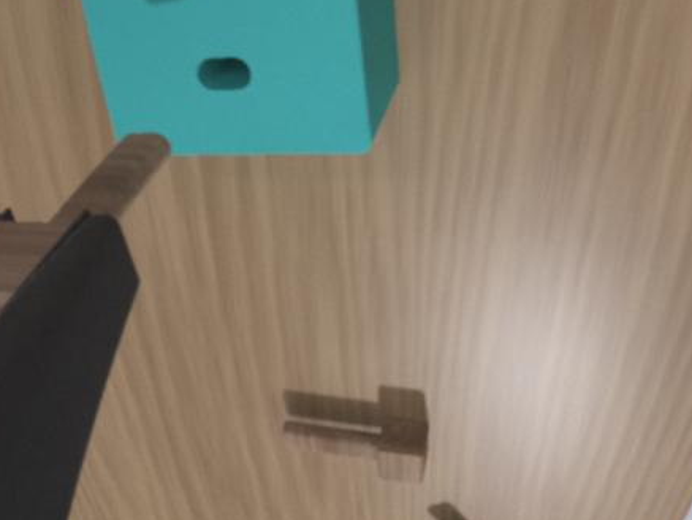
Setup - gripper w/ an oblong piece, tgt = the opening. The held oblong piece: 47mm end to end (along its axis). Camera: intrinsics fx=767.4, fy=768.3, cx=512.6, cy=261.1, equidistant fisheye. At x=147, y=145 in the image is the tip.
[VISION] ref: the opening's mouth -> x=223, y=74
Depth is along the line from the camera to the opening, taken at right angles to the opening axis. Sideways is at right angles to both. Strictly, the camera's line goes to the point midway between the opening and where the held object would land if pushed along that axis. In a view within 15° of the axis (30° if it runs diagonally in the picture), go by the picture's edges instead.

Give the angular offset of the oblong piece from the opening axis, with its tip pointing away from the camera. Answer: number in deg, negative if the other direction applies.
-3

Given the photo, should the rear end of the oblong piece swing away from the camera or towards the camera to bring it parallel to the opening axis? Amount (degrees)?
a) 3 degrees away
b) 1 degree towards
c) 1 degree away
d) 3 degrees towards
d

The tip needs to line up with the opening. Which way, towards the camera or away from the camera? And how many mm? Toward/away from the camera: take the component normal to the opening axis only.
towards, 9 mm

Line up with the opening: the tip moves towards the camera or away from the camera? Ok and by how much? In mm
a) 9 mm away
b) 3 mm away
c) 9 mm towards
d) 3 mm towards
c

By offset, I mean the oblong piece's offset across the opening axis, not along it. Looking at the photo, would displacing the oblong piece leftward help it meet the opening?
No
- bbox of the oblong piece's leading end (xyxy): [125, 133, 170, 157]
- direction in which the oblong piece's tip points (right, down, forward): [0.10, -0.63, 0.77]
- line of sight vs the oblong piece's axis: 44 degrees
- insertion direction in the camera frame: [0.05, -0.60, 0.80]

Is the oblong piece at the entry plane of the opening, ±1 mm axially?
no
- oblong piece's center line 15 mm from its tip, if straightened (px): x=109, y=190
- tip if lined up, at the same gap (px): x=181, y=121
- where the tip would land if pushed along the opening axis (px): x=191, y=96
